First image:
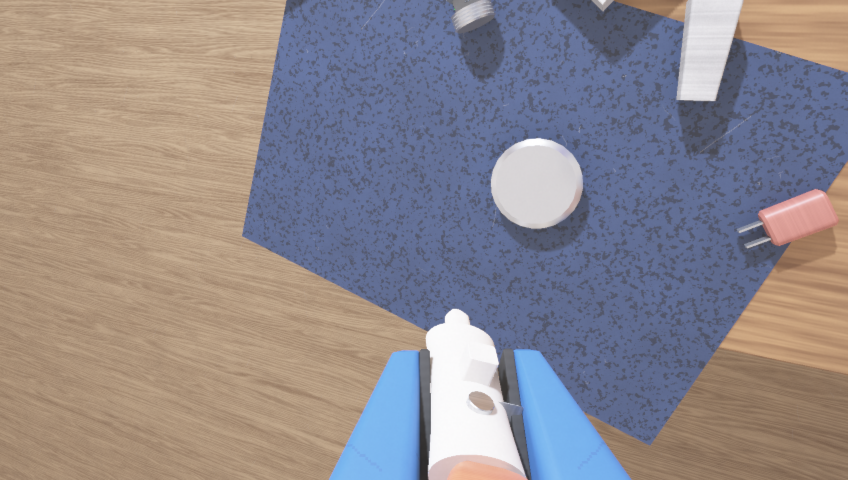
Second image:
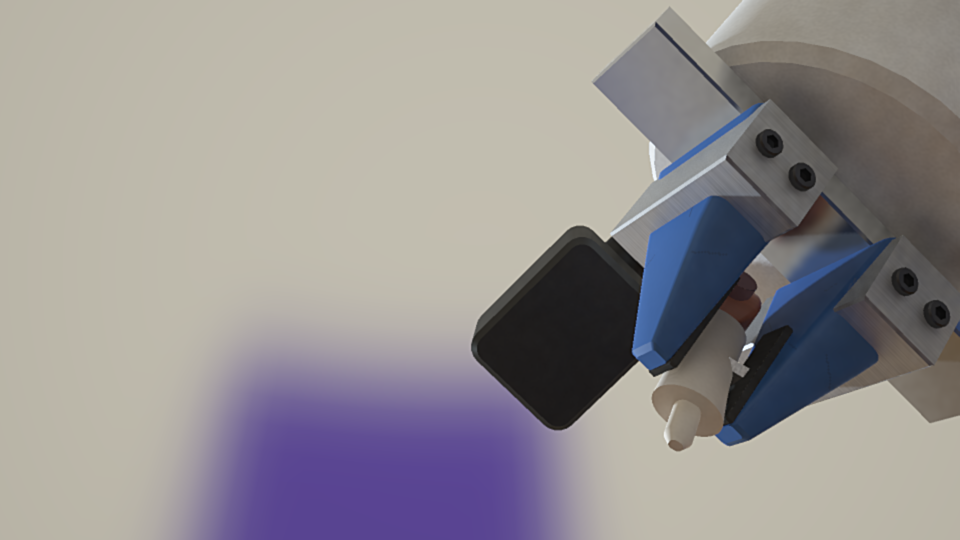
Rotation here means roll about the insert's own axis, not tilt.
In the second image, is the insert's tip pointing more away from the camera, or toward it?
Toward
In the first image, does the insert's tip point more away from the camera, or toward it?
Away
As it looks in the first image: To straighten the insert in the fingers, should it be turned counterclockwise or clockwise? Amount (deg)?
17 deg counterclockwise
